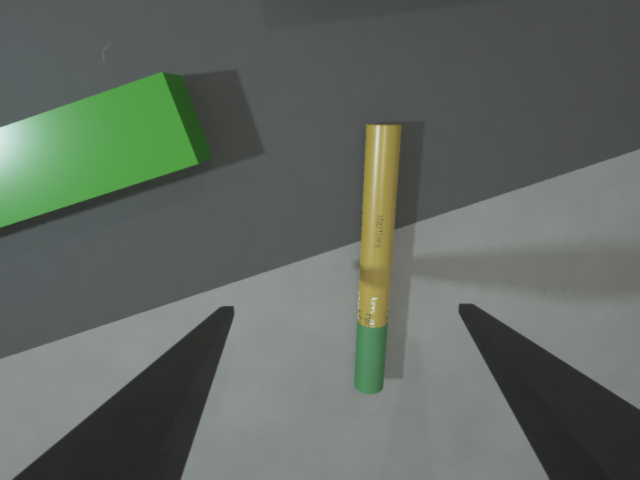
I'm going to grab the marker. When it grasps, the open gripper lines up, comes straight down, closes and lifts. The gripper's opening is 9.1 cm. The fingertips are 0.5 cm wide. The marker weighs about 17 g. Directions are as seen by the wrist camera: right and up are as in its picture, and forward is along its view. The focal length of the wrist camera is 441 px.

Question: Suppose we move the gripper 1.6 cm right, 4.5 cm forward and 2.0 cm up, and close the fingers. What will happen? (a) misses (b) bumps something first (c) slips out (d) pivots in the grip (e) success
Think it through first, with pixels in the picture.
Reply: Open fingertips: [283, 255] and [462, 253]
Their height above the table: 0.6 cm
Way in: clear.
The fingers overlap it by 1.0 cm from their tips.
Width at the pads: 1.5 cm
Once gripped, the pads press on it head-on.
Weight: about 17 g
Center of mass: [375, 267], 0.7 cm horizontally from the middle of where it's gripped
The pads can hold that.
Answer: e
